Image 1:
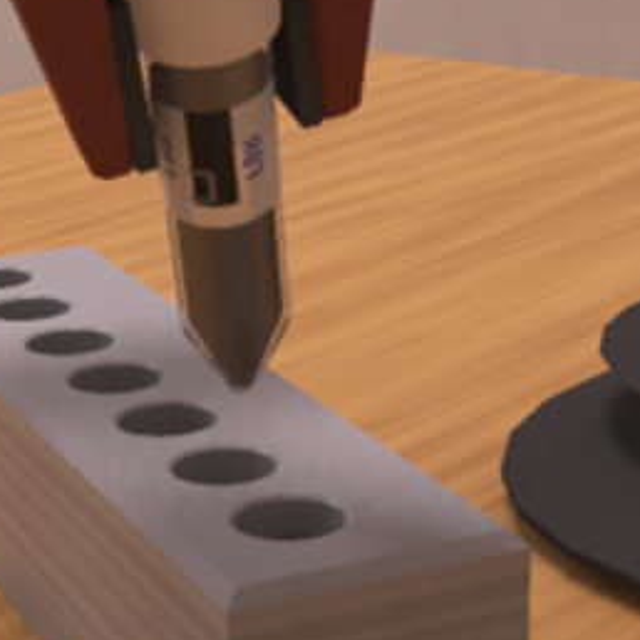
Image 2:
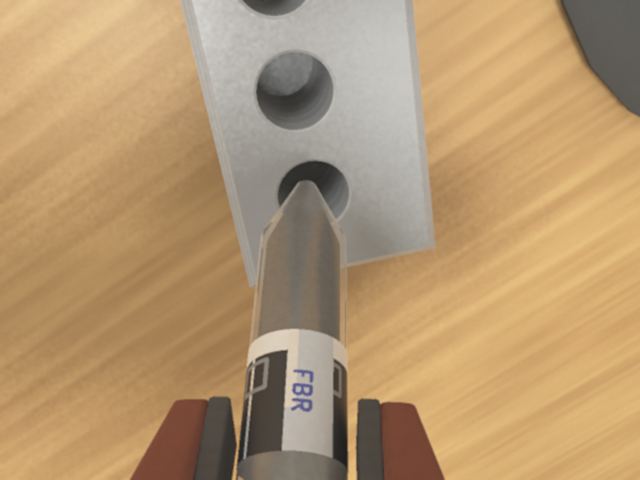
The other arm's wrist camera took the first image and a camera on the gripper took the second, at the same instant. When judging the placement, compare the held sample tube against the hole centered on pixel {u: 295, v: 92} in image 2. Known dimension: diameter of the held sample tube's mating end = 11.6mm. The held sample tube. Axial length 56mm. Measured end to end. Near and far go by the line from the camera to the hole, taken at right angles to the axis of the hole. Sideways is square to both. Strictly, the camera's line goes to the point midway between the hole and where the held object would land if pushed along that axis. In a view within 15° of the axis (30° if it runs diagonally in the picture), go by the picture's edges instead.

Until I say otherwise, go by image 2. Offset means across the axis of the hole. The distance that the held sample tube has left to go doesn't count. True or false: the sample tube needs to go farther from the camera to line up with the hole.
False
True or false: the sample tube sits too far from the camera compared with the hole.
True
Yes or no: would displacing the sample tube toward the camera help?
Yes
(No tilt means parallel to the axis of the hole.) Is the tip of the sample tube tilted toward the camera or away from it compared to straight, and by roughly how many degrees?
Toward the camera, 21°
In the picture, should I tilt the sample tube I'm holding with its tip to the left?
Yes
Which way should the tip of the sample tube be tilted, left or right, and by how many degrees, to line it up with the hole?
Left, 17 degrees
